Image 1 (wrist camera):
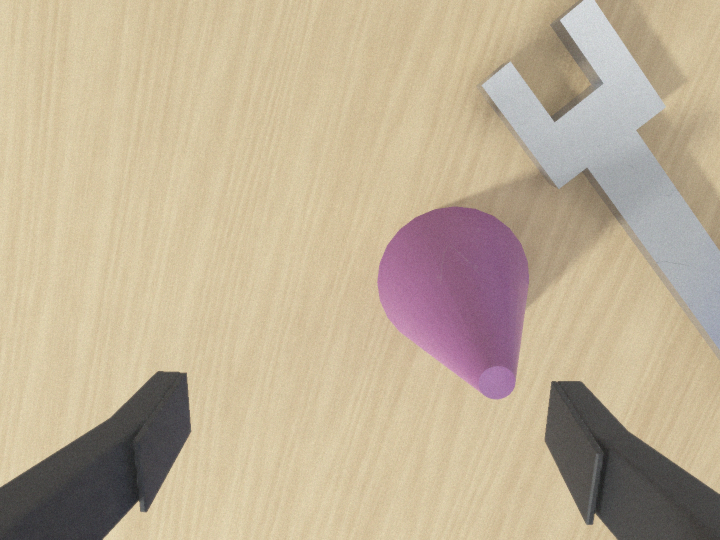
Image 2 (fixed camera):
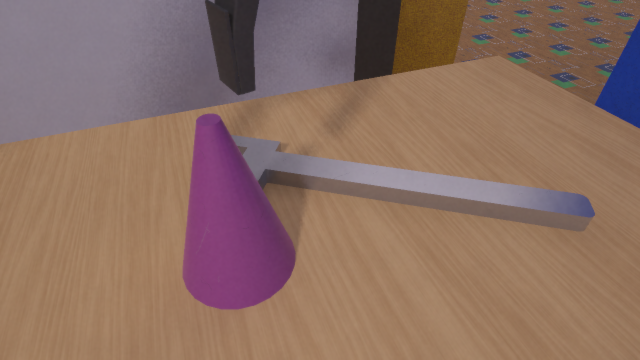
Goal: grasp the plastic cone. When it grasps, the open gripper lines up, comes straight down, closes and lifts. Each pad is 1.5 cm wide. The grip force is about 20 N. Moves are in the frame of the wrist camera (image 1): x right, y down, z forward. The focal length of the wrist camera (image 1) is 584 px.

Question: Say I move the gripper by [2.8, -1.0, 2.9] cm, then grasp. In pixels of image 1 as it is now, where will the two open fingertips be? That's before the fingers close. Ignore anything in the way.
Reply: [325, 341] and [616, 348]

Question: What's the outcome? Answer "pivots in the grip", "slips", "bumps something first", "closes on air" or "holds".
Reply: holds
